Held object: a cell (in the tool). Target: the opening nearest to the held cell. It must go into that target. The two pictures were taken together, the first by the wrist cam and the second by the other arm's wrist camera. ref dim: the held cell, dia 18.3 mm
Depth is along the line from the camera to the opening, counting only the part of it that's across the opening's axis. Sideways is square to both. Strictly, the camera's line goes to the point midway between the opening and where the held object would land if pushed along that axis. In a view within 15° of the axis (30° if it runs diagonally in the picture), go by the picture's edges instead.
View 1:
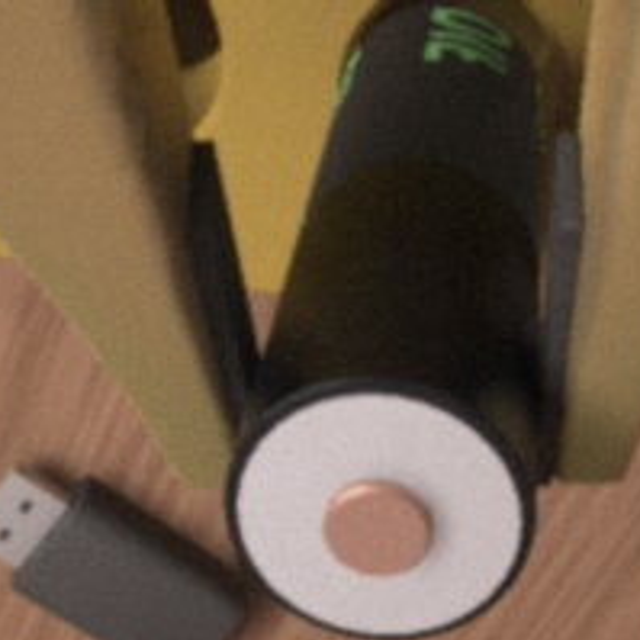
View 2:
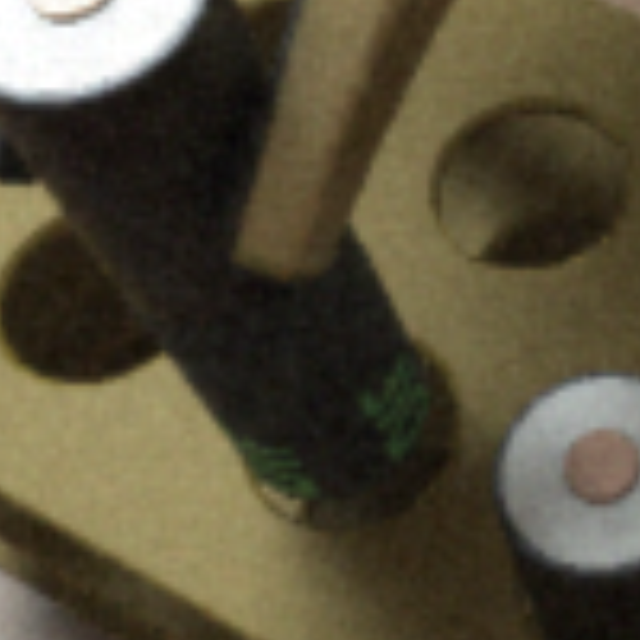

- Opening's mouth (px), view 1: (453, 99)
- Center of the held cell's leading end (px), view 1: (441, 111)
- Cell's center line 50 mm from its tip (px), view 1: (398, 392)
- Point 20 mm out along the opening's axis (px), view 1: (456, 185)
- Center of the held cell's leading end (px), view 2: (335, 412)
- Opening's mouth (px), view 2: (352, 426)
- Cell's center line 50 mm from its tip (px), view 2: (153, 114)
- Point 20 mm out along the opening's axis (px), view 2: (305, 327)
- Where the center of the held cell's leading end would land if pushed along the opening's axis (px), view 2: (341, 424)
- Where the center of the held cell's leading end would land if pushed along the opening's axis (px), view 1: (441, 101)

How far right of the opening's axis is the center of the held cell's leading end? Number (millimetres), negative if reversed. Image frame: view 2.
-0.8

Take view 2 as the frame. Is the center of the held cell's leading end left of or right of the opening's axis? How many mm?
Left, 0.8 mm

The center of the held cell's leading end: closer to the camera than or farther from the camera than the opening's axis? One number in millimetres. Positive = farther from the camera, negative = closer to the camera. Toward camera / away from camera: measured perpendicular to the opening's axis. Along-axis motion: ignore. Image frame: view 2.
0.7

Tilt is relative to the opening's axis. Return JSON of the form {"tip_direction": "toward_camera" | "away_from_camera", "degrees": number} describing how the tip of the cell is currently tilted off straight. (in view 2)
{"tip_direction": "toward_camera", "degrees": 2}

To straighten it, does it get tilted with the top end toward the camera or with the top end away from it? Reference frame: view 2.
Top toward

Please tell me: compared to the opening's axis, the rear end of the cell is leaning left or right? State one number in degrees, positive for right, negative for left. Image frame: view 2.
-3

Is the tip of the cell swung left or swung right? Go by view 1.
It's swung right.

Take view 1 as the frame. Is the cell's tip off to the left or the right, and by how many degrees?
The right, 3°

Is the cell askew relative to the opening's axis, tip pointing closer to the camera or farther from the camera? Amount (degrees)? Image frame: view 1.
Closer, 1°

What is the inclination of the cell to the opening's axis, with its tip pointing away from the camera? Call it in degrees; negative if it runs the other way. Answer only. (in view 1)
-1
